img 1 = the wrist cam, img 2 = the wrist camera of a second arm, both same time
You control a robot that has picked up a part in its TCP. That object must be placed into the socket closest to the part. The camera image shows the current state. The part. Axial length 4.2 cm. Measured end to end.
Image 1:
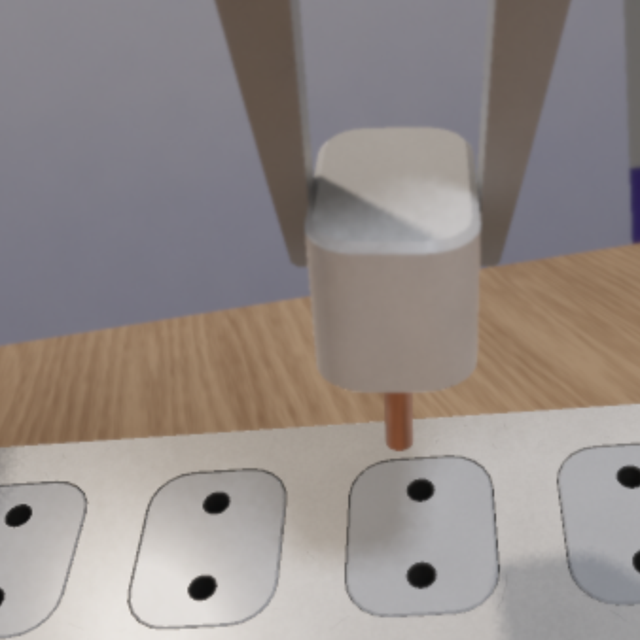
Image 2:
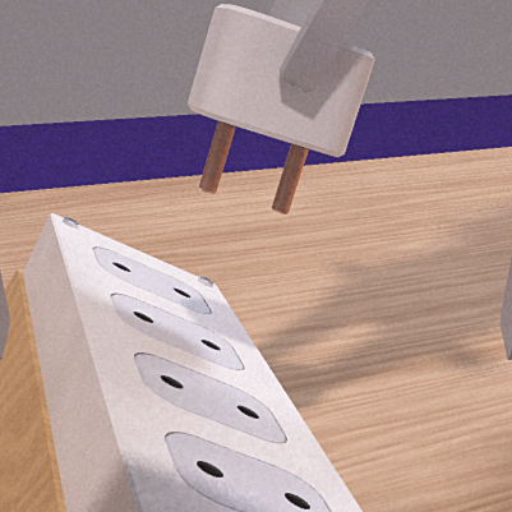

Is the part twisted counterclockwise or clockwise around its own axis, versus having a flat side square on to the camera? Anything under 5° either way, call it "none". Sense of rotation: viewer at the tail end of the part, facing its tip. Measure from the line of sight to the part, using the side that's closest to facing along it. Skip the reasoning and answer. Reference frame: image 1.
none
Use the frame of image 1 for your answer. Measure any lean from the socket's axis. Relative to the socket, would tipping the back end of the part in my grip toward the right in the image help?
No
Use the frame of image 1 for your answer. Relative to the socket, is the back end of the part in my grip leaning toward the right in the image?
Yes
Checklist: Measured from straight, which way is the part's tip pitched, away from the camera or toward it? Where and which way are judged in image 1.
The tip is pitched 8.3° toward the camera.
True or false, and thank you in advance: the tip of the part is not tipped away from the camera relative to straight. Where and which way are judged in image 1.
True
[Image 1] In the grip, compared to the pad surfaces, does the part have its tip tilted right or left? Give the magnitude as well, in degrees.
right, 1.1°
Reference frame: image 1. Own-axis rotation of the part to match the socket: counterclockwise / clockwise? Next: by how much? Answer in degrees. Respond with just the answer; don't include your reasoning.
0.0°
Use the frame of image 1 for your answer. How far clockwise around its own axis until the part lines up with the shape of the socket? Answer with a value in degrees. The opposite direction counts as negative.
0.0
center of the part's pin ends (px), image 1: (400, 405)
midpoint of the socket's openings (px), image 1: (421, 531)
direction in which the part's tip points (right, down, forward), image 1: [0.02, 0.83, 0.55]
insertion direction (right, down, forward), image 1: [0.11, 0.73, 0.67]
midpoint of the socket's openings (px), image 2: (177, 331)
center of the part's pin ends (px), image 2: (243, 202)
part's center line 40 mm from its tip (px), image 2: (294, 36)
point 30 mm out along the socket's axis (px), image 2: (232, 224)
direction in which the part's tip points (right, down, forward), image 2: [-0.30, 0.92, 0.24]
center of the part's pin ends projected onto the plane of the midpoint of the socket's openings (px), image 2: (177, 331)
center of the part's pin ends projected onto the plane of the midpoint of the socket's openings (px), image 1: (421, 531)
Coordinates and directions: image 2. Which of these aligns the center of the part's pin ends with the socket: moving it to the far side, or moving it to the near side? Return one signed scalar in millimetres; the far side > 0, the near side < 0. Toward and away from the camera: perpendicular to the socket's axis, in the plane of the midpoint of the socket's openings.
-0.1
